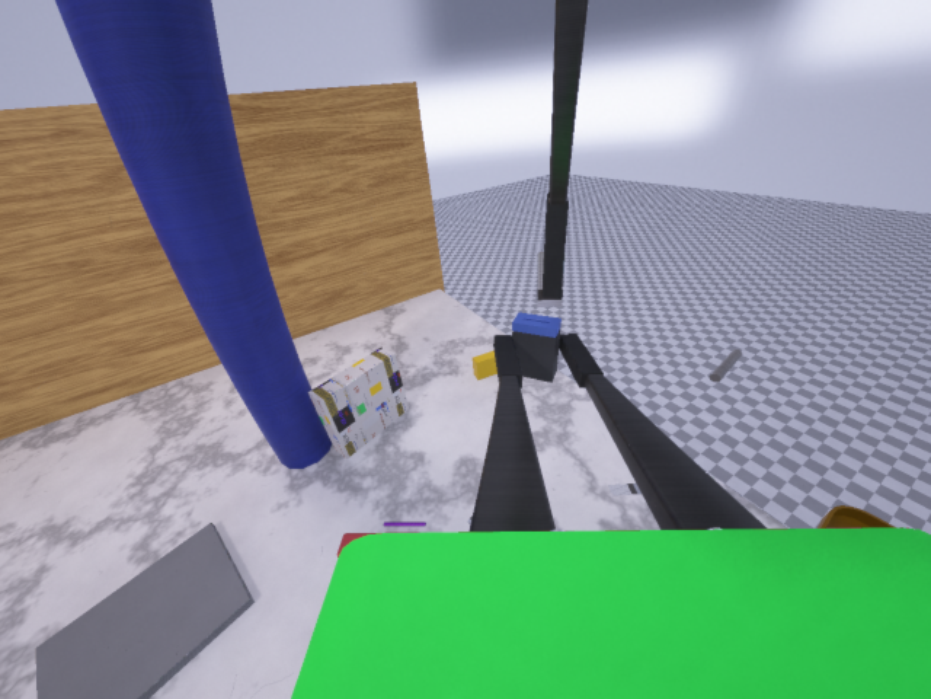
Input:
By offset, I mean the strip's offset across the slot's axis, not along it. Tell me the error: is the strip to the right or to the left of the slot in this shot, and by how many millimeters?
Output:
To the right, 6.0 millimeters
